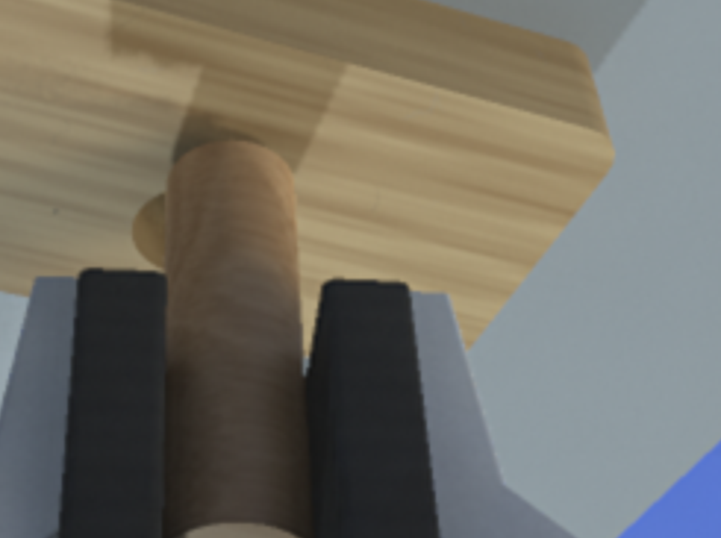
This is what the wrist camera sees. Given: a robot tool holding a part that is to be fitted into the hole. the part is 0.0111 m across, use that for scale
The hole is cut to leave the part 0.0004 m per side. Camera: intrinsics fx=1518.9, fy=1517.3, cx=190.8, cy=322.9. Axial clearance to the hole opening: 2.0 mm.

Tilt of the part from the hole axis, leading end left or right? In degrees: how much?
right, 1°
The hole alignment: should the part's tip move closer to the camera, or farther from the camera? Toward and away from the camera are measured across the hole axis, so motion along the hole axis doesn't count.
farther
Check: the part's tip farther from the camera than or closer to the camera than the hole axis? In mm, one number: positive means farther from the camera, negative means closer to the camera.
-7.4
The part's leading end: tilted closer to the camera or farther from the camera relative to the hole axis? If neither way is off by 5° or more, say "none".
none
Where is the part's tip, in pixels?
(230, 188)
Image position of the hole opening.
(197, 231)
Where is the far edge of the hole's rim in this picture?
(200, 275)
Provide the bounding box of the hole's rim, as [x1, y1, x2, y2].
[131, 185, 263, 275]
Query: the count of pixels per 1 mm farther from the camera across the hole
7.6
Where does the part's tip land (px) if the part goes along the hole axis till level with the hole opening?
(229, 172)
